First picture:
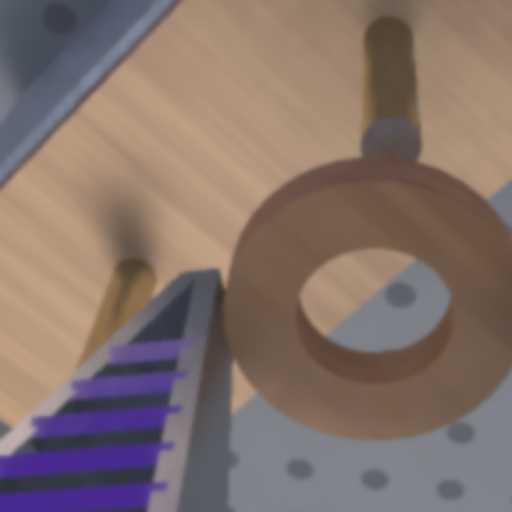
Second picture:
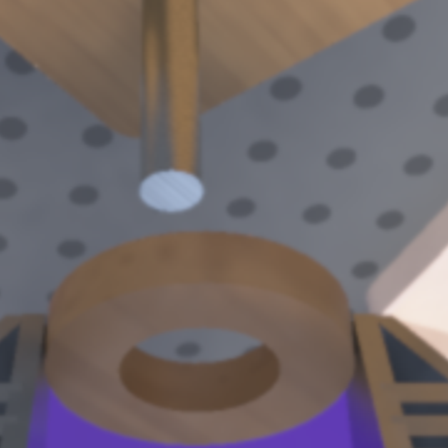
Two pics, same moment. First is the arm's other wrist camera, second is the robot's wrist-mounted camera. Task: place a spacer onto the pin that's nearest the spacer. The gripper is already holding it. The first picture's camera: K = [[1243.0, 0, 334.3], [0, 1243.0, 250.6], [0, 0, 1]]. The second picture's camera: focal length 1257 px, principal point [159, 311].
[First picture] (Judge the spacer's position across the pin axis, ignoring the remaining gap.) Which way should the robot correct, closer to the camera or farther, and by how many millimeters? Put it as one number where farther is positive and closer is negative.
-6.8 mm

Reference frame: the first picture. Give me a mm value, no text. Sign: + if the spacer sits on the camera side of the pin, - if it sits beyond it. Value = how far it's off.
-6.8

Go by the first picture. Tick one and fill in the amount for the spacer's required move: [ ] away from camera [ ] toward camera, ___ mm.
Toward camera, 6.8 mm

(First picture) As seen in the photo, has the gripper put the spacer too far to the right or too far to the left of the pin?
It has put it too far to the left.

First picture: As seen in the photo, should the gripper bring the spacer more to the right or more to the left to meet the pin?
It should bring it more to the right.
